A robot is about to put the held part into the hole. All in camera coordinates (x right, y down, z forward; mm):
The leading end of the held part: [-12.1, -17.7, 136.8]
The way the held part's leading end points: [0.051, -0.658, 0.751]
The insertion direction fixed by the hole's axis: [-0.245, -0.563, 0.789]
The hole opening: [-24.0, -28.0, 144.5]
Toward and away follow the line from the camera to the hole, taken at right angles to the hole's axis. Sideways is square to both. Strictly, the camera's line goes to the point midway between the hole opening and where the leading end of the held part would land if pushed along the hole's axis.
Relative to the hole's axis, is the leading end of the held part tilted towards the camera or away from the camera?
Towards

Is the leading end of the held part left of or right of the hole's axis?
Right

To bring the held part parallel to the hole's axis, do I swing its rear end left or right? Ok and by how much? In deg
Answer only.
Right, 18 deg

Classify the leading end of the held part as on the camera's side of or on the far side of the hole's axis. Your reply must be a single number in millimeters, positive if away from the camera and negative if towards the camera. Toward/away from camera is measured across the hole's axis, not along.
5.6
